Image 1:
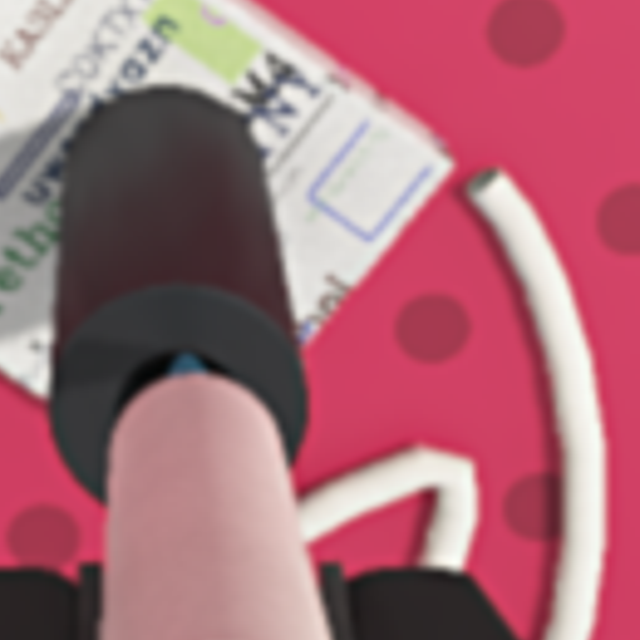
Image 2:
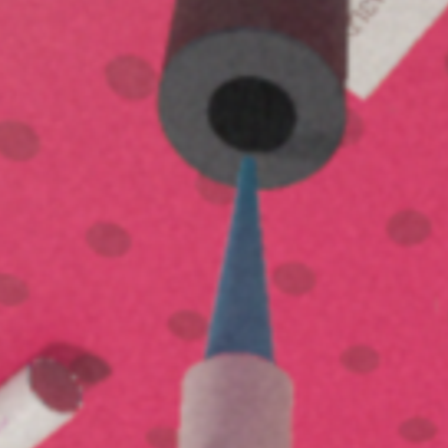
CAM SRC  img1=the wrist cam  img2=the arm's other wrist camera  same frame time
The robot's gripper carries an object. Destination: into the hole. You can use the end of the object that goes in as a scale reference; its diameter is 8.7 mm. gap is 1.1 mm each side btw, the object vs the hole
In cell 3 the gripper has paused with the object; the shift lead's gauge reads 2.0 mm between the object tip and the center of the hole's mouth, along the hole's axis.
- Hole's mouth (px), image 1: (178, 409)
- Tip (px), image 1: (186, 364)
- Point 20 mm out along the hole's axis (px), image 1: (186, 525)
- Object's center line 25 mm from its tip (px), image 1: (193, 436)
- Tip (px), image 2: (249, 161)
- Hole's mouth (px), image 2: (252, 115)
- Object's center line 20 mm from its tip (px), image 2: (242, 297)
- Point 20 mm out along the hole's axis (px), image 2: (240, 223)
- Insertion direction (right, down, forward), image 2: [0.00, -0.79, 0.62]
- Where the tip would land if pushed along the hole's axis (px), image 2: (250, 151)
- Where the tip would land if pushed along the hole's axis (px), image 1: (185, 354)
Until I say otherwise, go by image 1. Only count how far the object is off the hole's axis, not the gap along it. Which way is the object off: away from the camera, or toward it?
toward
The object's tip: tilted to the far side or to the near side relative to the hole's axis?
Far side
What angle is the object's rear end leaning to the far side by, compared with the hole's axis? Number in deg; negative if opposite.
-13
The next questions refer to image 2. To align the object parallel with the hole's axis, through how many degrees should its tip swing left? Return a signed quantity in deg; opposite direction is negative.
-3
